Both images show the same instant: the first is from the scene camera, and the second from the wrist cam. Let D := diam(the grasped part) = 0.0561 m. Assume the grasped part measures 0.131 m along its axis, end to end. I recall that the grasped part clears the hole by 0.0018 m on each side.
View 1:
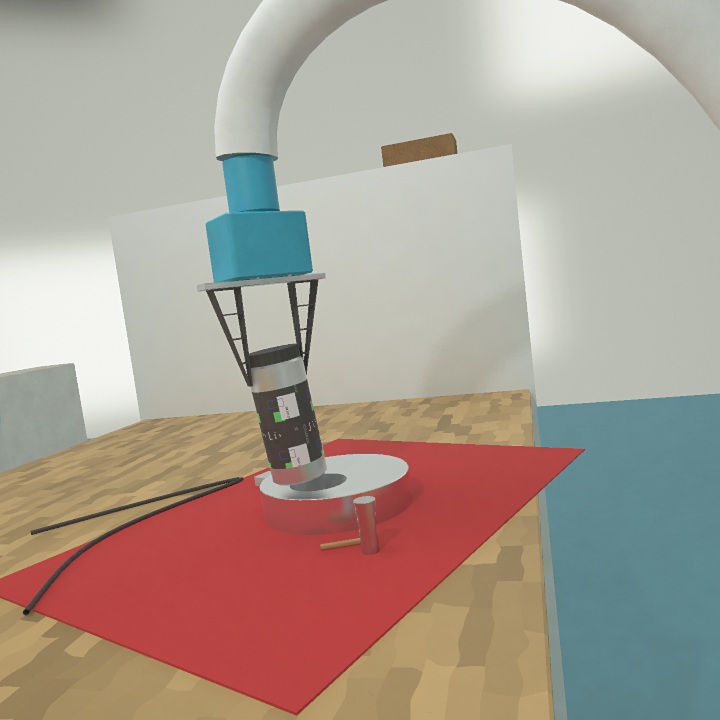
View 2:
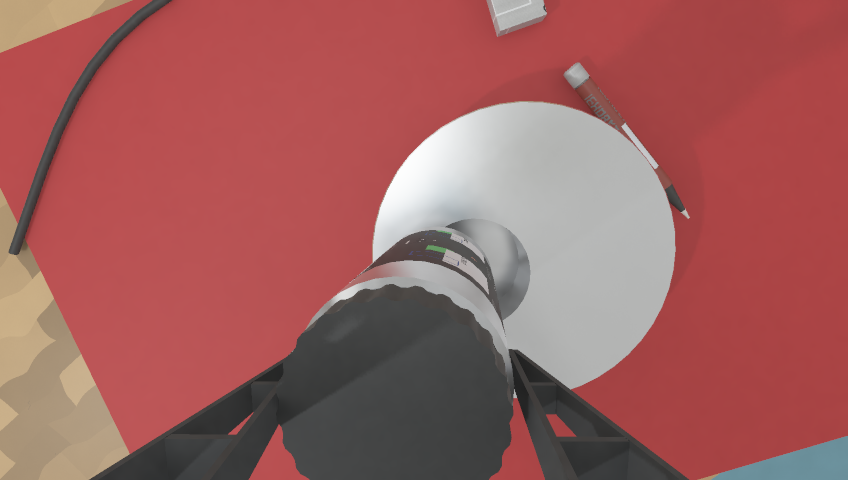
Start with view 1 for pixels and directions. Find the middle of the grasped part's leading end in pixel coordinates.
(300, 475)
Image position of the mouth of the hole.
(318, 482)
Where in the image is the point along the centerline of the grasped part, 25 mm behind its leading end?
(295, 452)
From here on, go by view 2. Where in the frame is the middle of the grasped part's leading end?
(436, 281)
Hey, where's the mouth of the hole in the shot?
(473, 274)
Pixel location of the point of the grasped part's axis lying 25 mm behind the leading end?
(432, 293)
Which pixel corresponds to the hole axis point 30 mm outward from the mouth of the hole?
(479, 289)
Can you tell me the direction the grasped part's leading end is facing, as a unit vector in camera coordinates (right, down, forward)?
[0.10, -0.13, 0.99]
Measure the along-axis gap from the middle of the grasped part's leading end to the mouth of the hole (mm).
12.1
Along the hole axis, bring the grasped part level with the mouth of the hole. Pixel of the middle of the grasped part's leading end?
(436, 275)
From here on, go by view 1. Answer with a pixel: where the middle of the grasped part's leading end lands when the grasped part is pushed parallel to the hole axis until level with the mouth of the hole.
(302, 487)
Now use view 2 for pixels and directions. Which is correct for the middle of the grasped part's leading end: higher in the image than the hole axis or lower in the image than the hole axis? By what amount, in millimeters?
0.7 mm lower
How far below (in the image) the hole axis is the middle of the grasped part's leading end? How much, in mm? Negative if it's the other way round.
0.7
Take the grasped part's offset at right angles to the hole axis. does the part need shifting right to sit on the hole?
yes
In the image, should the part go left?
No
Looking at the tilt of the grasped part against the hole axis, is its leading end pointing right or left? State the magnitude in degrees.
5° right
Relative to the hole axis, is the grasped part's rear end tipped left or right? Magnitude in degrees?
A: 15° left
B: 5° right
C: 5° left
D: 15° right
C
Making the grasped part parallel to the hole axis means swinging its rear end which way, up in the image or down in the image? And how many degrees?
1° down
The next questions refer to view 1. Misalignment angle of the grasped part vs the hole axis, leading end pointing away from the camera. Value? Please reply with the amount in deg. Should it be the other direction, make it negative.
1
